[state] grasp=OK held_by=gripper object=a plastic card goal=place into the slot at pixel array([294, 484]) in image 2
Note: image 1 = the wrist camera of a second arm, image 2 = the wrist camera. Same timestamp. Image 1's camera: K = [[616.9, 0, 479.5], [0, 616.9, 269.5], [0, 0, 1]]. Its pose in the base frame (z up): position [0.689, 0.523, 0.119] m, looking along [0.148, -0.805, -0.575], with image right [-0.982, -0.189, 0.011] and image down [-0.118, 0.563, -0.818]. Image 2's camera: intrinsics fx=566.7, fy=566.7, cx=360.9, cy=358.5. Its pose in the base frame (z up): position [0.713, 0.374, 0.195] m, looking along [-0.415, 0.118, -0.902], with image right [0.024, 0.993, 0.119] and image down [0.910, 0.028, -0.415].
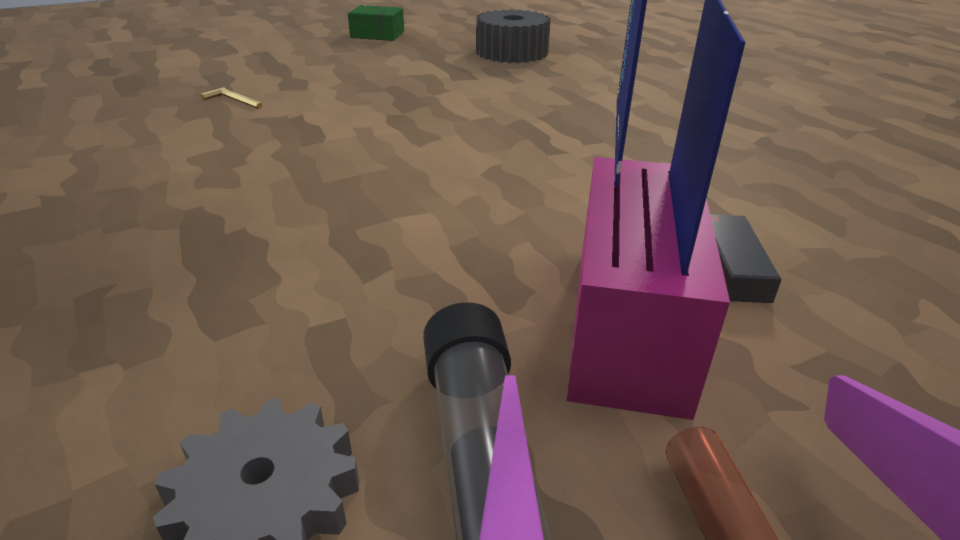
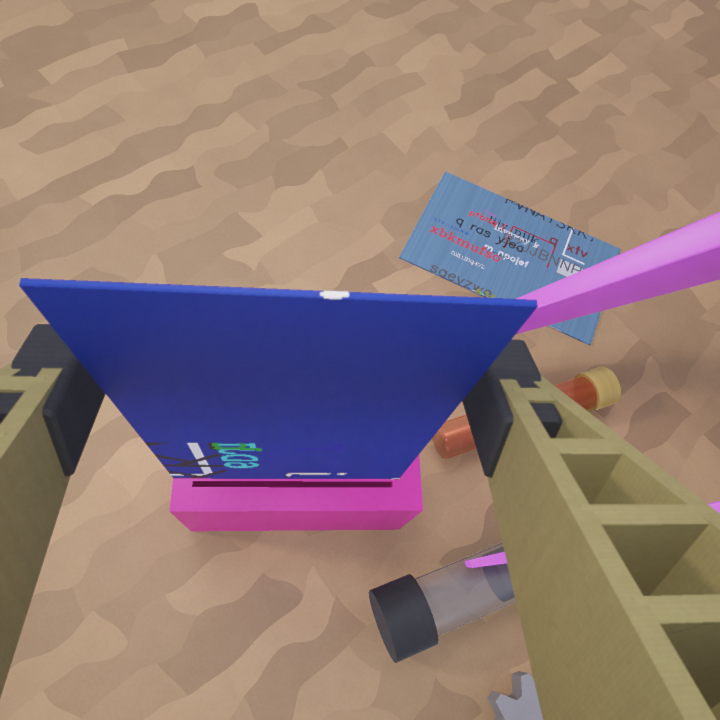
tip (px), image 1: [617, 137]
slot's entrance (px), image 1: [616, 210]
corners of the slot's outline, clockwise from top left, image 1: [614, 166], [620, 167], [619, 266], [611, 265]
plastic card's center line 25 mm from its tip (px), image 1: [632, 34]
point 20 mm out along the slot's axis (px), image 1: [627, 139]
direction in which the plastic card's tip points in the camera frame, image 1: [-0.01, 0.82, 0.58]
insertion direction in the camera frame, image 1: [-0.01, 0.82, 0.58]
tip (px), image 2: [289, 477]
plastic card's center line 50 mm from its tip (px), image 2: [290, 407]
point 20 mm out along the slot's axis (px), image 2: [295, 466]
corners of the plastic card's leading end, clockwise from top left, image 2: [180, 475], [393, 475], [393, 479], [179, 478]
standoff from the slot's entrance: 0.0197 m
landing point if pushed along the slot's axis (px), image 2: [288, 493]
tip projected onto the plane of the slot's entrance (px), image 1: [607, 206]

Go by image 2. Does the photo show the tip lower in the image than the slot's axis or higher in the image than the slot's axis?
lower

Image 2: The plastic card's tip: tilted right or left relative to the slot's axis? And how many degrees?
0°

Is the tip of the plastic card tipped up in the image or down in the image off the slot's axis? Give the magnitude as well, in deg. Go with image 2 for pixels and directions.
0°

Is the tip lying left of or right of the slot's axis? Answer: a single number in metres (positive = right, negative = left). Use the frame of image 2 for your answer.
-0.0014

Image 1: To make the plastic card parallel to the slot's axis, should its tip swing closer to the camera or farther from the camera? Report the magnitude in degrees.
0°
